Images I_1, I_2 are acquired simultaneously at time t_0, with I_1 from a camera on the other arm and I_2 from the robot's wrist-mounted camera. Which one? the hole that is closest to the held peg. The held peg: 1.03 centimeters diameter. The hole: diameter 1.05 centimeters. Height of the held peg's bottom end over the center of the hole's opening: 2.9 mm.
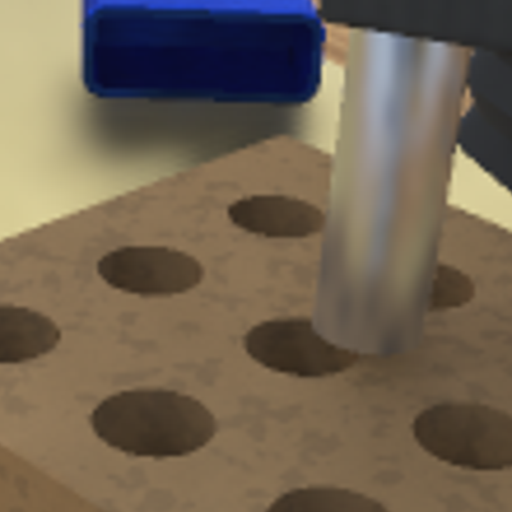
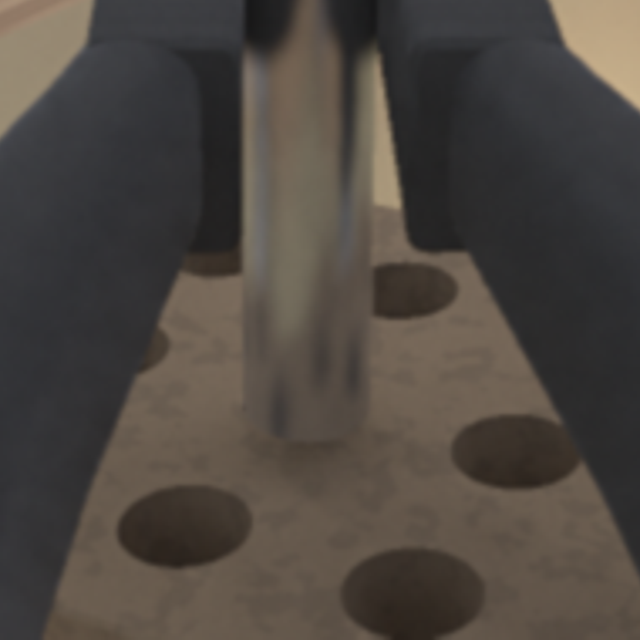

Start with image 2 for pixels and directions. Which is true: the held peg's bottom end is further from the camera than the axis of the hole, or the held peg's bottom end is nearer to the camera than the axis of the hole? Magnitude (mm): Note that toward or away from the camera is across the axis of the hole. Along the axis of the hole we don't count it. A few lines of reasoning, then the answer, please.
Image 2: lower end at [306, 405], hole at [302, 397]
Image 1: lower end at [367, 328], hole at [301, 346]
Let g be the gap along the axis, d the offset away from image 2's camera, and s the offset to the right in image 2
s ≈ 0.3 mm
In image 2 it looks -0.7 mm out along the axis: 0.85 g + 0.53 d = -0.7
In image 1 it looks 5.8 mm across the axis (right is positive): -0.99 d + 0.11 s = 5.8
Solving: g = 2.8 mm, d = -5.8 mm
Answer: Nearer, 5.8 mm
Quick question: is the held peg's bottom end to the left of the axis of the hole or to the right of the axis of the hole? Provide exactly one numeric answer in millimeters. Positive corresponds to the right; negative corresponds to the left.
0.3
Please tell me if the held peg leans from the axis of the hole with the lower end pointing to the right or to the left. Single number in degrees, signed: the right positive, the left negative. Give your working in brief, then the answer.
Lower end at [306, 405]
30 mm back along its center line: [309, 66]
If it were straight, that would be at [283, 65]
The difference has a component of 25.5 px to the right
At about 13.0 px/mm, that's 25.5 / 13.0 = 2.0 mm
Its top leans asin(2.0 / 30) = 4° that way, so its lower end points to the left
Answer: -4
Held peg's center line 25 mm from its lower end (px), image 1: [407, 62]
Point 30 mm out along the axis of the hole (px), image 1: [336, 34]
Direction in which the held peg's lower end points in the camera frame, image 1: [-0.06, 0.88, 0.47]
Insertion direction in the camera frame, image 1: [-0.03, 0.85, 0.53]
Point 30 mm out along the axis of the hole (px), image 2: [280, 69]
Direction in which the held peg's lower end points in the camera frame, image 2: [0.00, 0.95, 0.31]
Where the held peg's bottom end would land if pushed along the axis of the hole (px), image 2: [308, 435]
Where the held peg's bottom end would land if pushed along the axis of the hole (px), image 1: [363, 356]
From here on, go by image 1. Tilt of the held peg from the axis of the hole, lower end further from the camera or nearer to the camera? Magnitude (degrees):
Nearer, 4°
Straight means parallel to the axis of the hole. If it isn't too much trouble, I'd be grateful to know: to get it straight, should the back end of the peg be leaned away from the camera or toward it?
Toward
